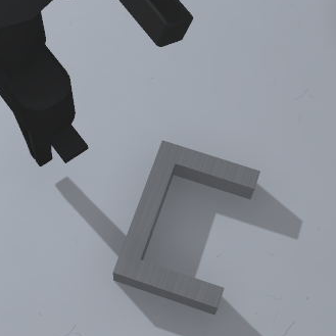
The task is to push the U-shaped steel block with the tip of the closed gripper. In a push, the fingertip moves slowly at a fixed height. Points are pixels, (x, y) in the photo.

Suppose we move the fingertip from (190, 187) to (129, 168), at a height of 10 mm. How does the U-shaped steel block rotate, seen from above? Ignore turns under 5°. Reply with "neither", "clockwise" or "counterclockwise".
counterclockwise
